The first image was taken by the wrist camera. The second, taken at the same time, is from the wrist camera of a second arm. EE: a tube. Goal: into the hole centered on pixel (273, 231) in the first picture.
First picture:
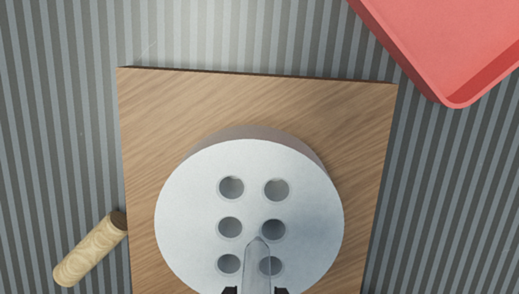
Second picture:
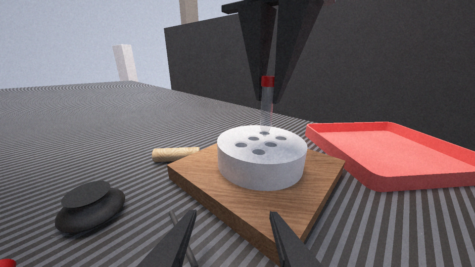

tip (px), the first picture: [257, 238]
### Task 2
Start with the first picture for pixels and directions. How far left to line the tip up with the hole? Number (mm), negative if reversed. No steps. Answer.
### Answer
-7.9
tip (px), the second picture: [264, 135]
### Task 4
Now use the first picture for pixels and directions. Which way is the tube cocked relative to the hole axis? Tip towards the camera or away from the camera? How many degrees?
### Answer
0°
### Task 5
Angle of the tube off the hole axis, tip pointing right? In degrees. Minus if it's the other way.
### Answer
0
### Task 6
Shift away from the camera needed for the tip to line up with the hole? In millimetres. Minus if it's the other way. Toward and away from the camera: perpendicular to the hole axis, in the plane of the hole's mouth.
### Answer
0.2
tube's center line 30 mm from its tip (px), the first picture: [256, 282]
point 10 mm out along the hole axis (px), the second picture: [271, 134]
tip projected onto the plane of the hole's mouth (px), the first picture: [257, 231]
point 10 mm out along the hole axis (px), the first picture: [274, 242]
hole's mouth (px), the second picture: [270, 143]
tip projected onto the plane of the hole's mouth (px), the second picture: [264, 141]
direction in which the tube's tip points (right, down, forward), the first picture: [0.01, -0.31, 0.95]
